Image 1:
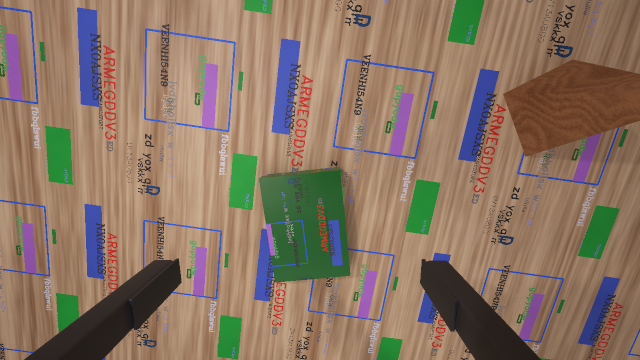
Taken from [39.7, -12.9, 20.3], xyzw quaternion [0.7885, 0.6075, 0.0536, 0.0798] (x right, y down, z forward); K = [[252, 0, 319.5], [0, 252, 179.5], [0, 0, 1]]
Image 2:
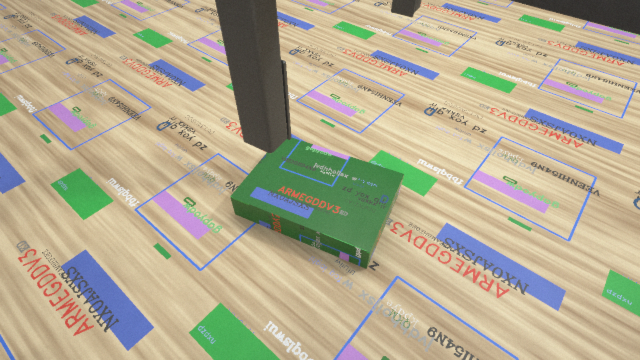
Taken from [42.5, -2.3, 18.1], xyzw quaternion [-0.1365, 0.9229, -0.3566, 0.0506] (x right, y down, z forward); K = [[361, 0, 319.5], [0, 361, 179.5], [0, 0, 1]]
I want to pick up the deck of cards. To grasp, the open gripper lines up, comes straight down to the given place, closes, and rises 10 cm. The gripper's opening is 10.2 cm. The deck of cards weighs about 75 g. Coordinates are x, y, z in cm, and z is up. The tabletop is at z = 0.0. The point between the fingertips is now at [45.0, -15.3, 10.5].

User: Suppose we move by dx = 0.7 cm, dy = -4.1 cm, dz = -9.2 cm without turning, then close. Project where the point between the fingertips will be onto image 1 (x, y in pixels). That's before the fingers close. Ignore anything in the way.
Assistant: [263, 227]

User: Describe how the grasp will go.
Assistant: A finger hits the deck of cards on the way in.
